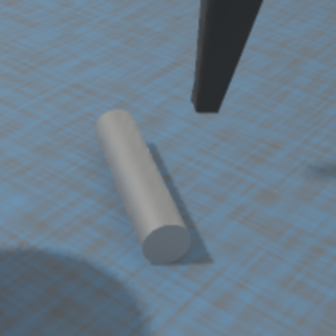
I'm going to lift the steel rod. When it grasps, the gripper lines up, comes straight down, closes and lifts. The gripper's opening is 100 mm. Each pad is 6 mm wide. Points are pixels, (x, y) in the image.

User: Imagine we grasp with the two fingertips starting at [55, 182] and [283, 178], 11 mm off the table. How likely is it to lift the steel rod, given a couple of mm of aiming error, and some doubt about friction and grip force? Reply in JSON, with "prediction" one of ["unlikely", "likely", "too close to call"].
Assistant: {"prediction": "too close to call"}
